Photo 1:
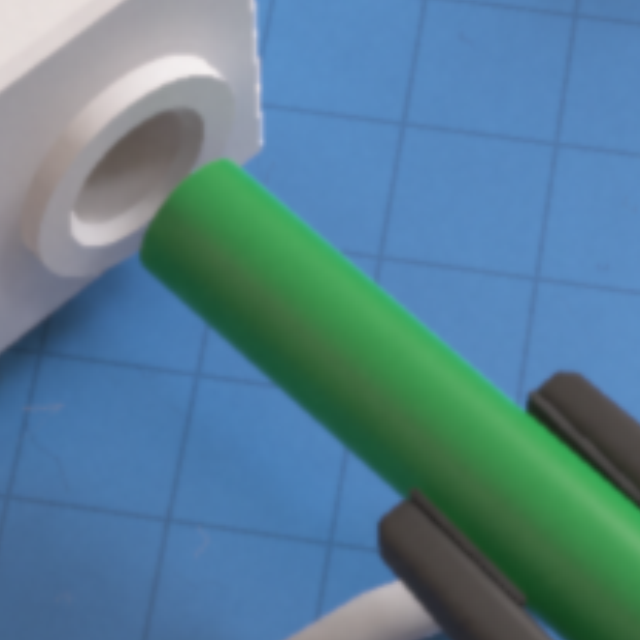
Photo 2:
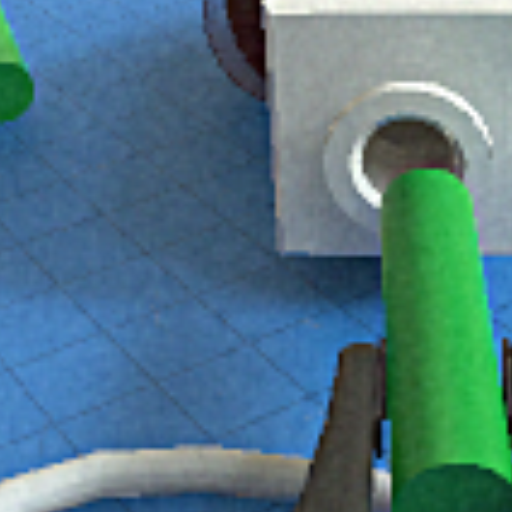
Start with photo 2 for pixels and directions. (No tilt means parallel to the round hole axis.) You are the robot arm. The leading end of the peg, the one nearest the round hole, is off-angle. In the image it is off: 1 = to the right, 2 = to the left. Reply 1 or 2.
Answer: 2

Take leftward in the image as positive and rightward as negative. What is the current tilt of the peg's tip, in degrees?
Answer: 3°

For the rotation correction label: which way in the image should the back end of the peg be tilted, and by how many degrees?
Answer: Left, 3°

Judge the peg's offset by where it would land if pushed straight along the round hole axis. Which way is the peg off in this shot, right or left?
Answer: It's off to the right.

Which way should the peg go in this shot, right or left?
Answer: It should go left.

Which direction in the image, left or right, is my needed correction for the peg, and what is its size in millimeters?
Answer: Left, 2.8 mm

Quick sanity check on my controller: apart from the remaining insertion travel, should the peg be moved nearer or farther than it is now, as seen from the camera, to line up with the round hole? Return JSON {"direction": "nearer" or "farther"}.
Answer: {"direction": "nearer"}

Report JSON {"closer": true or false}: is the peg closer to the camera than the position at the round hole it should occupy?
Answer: {"closer": false}
